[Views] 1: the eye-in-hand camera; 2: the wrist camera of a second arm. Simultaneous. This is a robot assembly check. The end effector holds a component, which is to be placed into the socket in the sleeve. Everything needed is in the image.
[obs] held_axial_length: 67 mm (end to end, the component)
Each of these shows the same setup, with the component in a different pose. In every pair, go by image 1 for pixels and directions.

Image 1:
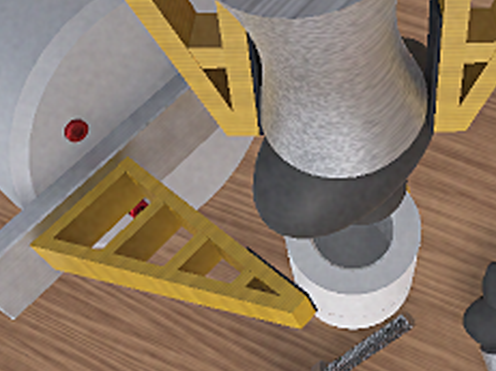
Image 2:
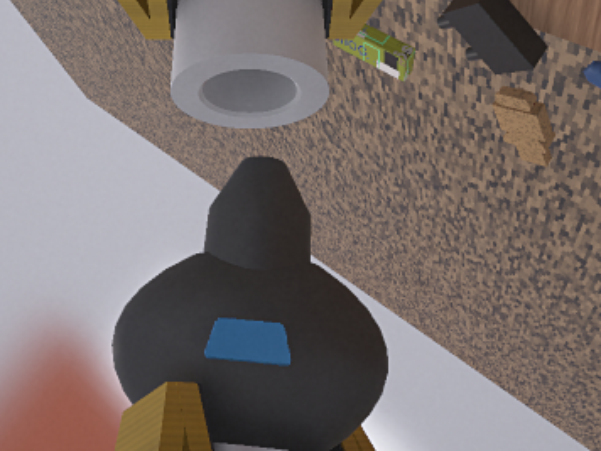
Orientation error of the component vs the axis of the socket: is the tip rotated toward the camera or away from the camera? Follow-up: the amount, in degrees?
2 degrees away
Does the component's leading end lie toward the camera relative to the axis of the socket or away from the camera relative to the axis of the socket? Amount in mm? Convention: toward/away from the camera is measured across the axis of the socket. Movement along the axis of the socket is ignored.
0.8 mm away
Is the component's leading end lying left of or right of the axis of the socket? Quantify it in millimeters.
2.2 mm right
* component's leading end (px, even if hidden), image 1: (365, 199)
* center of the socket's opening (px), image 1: (352, 227)
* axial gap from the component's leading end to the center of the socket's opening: 11.0 mm

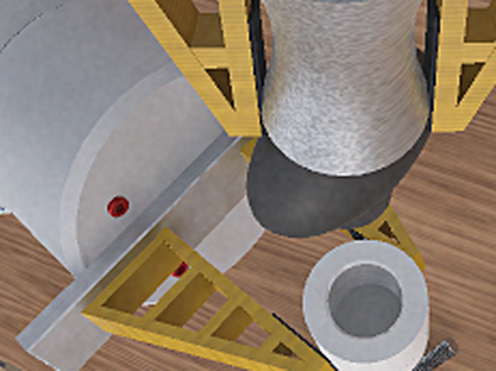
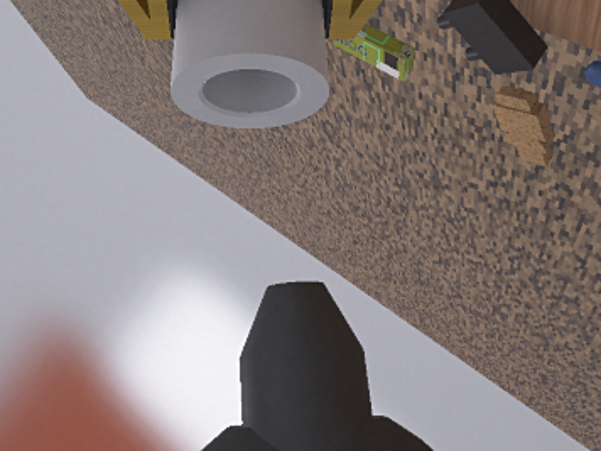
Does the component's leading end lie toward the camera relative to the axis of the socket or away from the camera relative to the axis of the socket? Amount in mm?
7.6 mm away
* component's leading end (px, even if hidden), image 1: (347, 204)
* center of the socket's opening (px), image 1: (365, 299)
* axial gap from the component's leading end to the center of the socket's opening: 28.6 mm

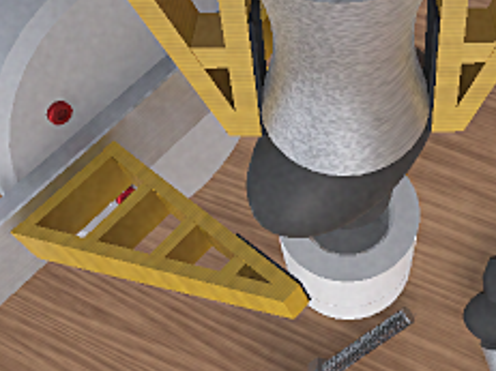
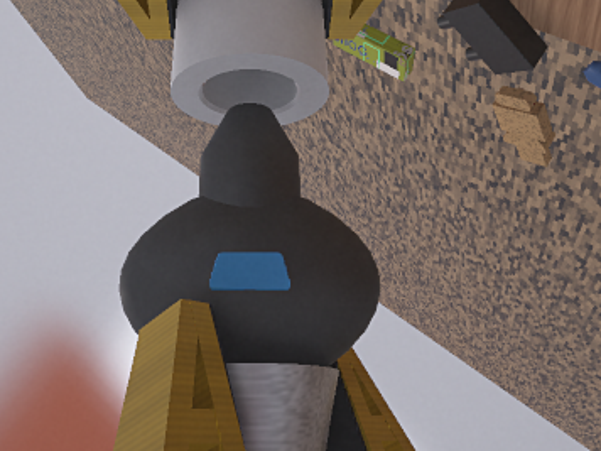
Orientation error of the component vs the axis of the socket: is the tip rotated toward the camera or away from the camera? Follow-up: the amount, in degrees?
0 degrees
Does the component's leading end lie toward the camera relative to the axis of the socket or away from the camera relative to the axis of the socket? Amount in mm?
0.0 mm
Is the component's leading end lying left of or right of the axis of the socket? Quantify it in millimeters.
0.0 mm
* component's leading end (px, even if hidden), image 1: (347, 204)
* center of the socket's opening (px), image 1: (347, 211)
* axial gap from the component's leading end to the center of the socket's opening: 3.1 mm

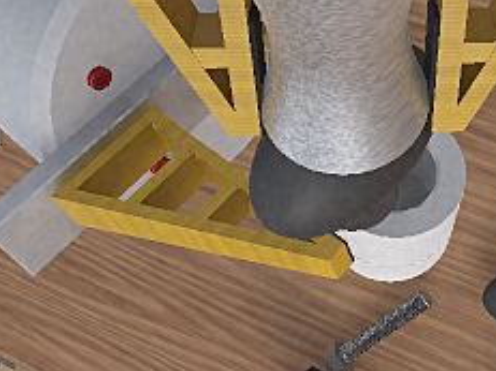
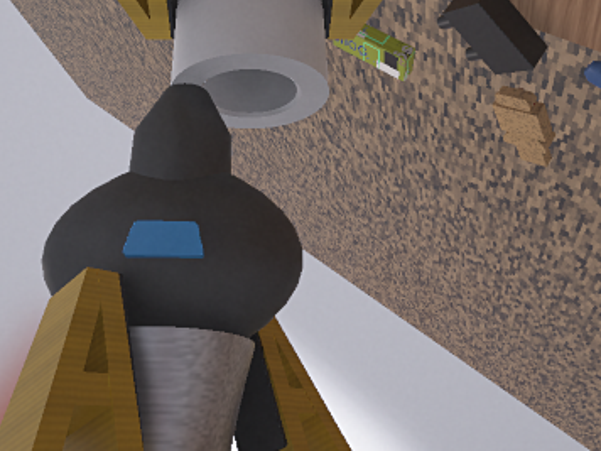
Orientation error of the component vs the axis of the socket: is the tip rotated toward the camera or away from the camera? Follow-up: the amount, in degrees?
1 degree toward
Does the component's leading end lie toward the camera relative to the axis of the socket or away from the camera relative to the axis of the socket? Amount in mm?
7.3 mm toward
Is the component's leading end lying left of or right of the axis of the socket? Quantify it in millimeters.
6.2 mm left
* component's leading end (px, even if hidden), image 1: (354, 207)
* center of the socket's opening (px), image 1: (394, 170)
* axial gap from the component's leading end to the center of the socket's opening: 0.3 mm

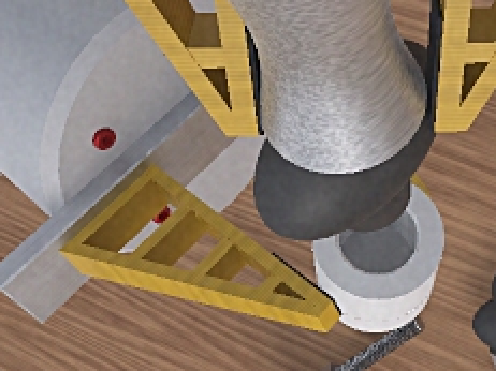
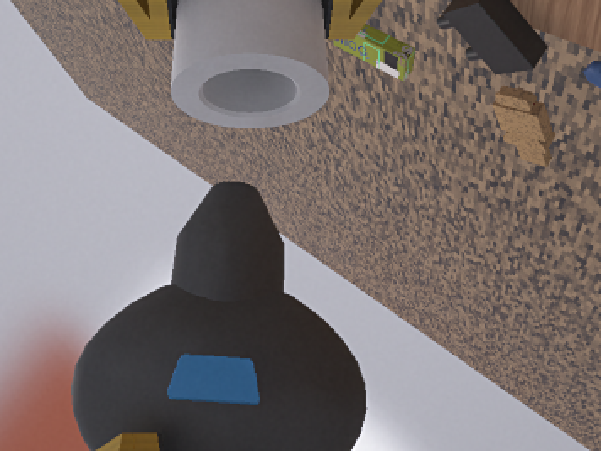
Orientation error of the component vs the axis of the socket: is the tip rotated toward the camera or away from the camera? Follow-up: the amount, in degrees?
1 degree toward
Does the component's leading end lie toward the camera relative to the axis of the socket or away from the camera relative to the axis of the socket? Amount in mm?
1.5 mm toward
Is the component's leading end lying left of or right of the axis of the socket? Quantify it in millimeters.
1.5 mm left
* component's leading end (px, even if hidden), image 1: (370, 208)
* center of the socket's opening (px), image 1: (377, 234)
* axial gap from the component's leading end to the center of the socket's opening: 15.4 mm
